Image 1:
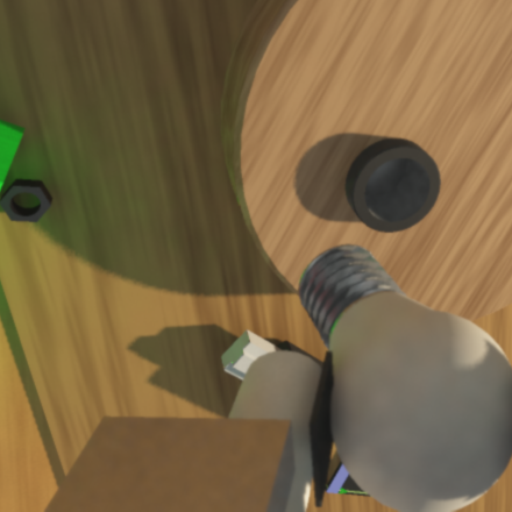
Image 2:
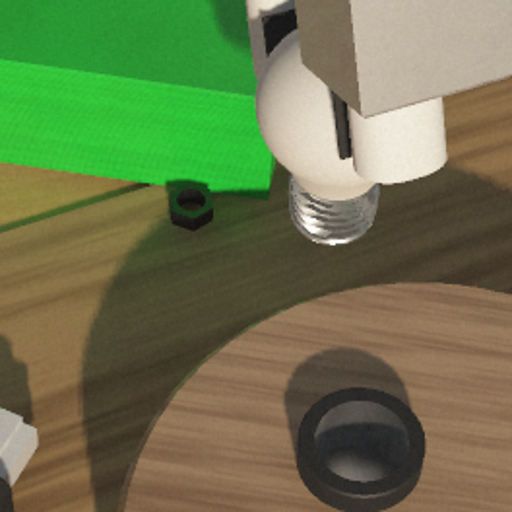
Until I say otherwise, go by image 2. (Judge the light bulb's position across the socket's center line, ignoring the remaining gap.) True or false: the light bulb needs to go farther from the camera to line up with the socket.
False
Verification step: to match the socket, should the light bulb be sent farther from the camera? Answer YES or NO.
NO
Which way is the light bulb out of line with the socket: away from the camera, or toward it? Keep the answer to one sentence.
It is out of line away from the camera.
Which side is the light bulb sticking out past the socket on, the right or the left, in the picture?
left
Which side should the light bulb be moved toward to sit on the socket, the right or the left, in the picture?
right
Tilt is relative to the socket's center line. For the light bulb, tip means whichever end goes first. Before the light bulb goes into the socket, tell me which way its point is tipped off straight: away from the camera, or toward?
Away
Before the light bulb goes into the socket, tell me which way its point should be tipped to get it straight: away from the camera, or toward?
Toward
